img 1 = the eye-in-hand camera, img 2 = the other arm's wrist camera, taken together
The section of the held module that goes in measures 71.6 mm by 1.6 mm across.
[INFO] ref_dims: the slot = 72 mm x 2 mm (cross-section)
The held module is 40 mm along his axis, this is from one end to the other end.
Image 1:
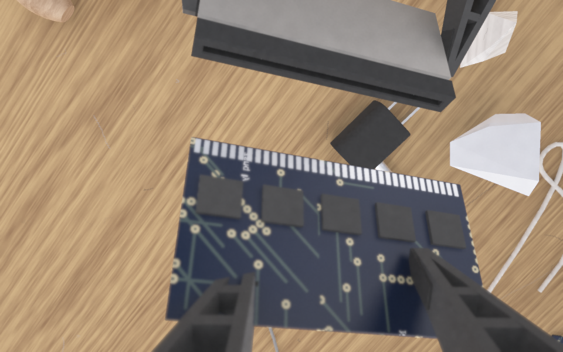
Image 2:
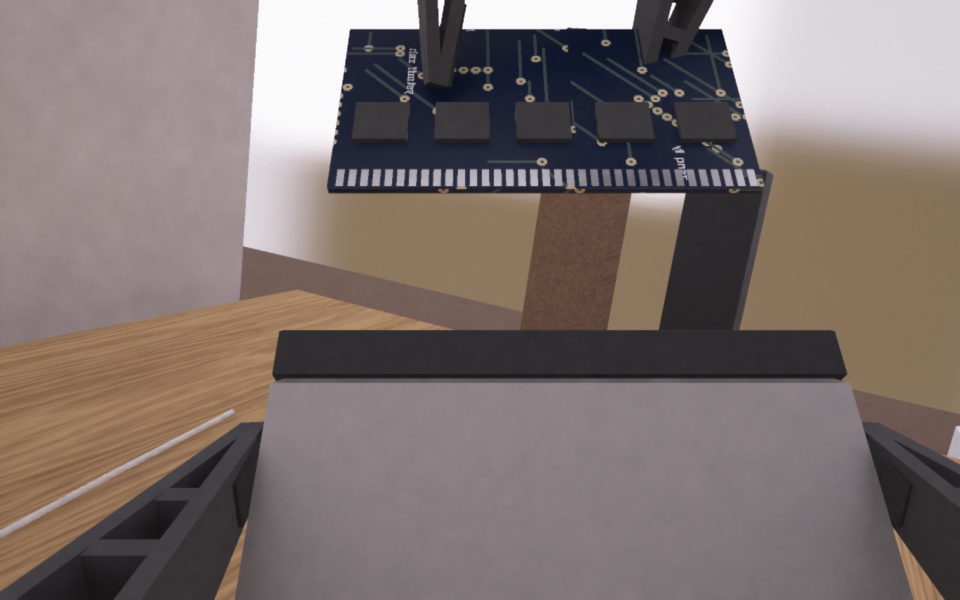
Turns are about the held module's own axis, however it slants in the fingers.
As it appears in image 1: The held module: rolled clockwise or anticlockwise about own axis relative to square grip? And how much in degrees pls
clockwise, 18 degrees
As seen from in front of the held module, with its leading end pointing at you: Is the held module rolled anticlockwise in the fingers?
yes
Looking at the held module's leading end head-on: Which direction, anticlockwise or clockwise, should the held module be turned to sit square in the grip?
clockwise
